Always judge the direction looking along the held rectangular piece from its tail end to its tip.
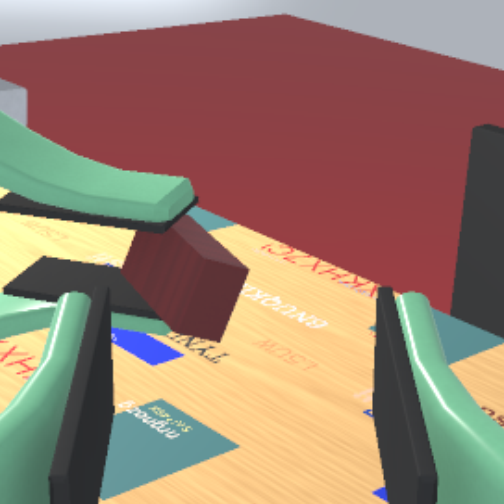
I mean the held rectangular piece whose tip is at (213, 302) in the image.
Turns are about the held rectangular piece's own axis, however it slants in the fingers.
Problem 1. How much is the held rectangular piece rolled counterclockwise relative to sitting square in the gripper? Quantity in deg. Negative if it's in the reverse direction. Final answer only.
26
